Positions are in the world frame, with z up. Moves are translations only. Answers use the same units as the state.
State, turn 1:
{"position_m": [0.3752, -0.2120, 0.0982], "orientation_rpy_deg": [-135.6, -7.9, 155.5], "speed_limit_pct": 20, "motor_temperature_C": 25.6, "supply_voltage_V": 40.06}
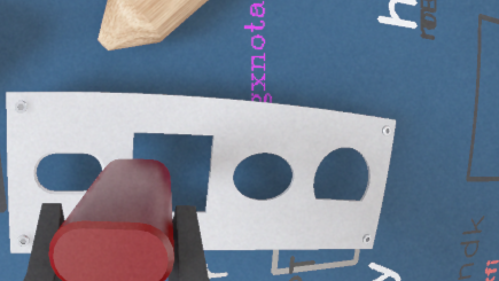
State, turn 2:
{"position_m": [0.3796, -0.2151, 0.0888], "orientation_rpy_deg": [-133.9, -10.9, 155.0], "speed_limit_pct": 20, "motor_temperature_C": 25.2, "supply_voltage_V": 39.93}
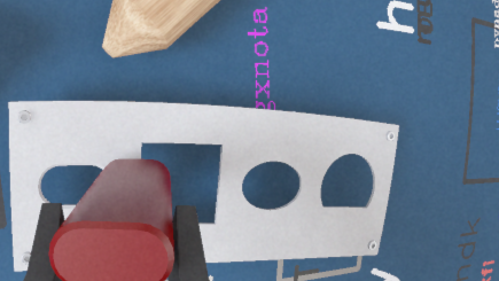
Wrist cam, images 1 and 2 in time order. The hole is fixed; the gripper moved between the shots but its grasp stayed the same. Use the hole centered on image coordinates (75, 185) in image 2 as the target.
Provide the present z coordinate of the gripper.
0.0888
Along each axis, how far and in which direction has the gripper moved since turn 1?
[0.0044, -0.0031, -0.0094]
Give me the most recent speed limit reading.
20%
